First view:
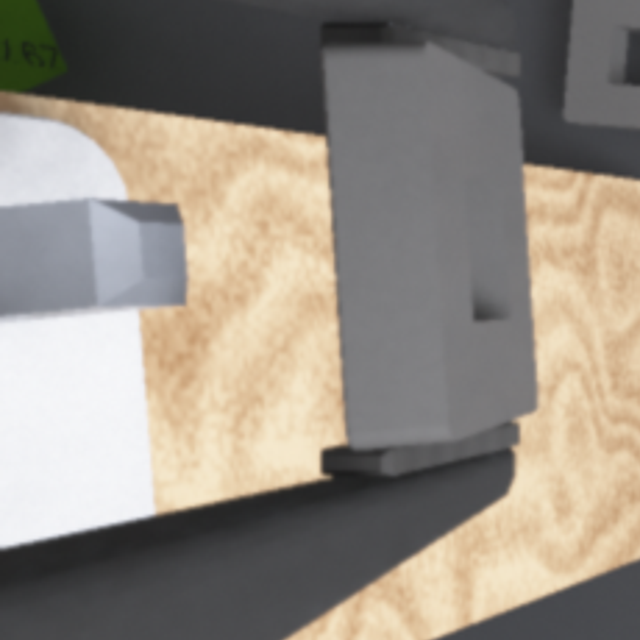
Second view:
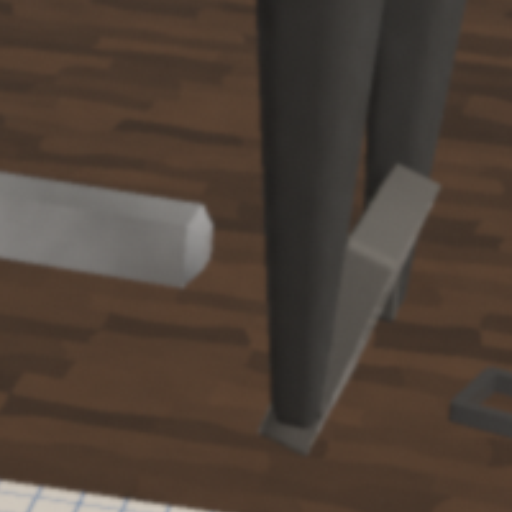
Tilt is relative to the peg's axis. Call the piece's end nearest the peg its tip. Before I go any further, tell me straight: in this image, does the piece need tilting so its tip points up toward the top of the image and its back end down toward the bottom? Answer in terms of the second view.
No

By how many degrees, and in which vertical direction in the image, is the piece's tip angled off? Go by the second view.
17.1° up

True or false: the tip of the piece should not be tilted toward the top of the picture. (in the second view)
True

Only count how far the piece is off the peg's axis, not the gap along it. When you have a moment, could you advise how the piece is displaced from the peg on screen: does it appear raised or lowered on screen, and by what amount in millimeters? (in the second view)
Lowered, 3.1 mm

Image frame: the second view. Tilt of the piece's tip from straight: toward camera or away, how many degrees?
Toward, 5.7°
